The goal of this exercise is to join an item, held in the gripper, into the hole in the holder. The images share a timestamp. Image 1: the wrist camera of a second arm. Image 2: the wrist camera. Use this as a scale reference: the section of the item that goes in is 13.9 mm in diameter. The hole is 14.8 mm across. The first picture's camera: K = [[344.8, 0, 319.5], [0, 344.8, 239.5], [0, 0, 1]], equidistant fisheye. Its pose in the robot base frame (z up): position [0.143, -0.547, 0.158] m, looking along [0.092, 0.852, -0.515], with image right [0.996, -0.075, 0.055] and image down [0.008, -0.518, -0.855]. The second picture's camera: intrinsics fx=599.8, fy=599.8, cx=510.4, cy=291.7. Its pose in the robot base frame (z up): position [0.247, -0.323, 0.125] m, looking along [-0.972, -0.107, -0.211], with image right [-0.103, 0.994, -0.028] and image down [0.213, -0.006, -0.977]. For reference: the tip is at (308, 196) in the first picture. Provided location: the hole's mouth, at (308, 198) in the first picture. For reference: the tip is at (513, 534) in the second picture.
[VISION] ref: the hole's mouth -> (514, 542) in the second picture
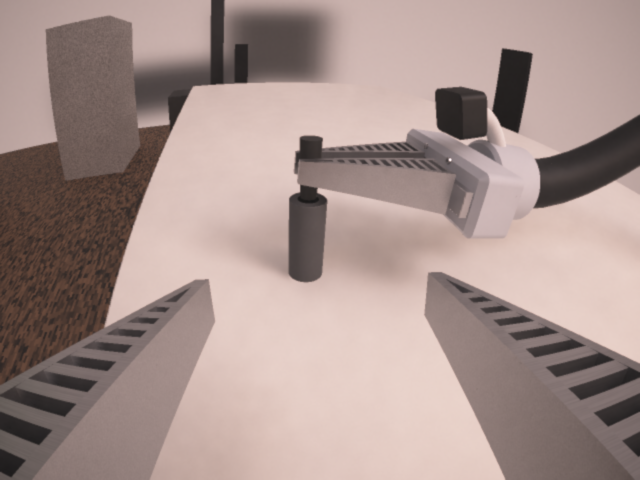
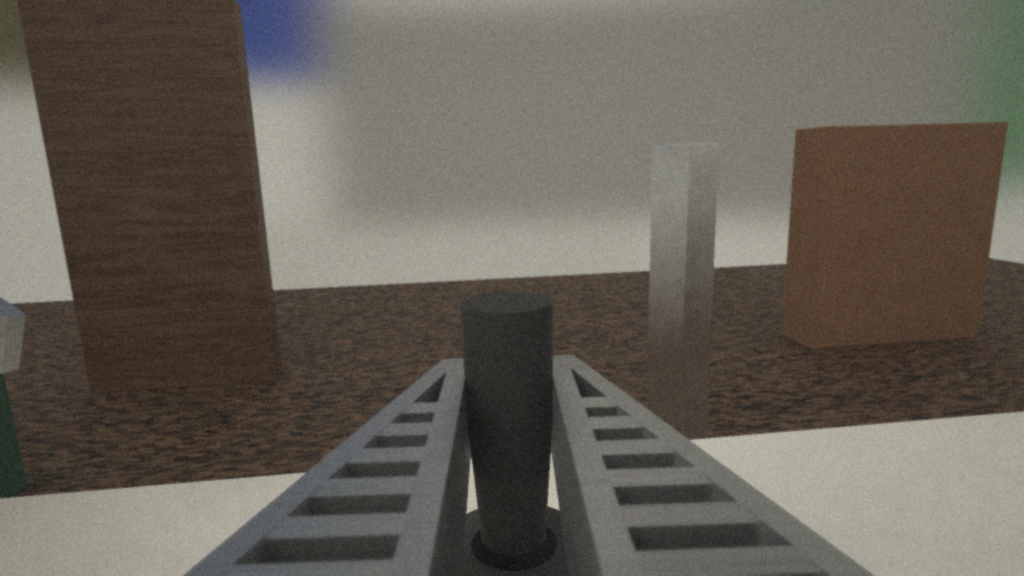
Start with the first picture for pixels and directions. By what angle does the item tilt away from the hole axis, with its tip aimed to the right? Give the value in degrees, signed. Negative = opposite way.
0
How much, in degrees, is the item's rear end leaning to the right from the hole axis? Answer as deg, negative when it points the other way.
0
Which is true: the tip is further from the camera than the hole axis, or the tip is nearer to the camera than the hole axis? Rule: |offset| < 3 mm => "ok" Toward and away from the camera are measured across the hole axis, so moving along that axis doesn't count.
ok
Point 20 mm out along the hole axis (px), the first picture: (309, 171)
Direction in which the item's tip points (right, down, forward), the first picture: [-0.06, 0.86, 0.51]
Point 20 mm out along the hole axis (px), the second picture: (510, 434)
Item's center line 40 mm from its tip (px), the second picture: (506, 307)
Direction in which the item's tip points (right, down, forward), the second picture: [0.03, 0.98, 0.21]
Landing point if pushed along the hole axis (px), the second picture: (513, 542)
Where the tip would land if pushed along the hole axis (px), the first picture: (308, 198)
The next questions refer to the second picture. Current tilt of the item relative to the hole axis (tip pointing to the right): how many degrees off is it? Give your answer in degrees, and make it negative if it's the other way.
0
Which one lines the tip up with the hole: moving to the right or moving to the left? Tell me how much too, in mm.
Right, 0.1 mm
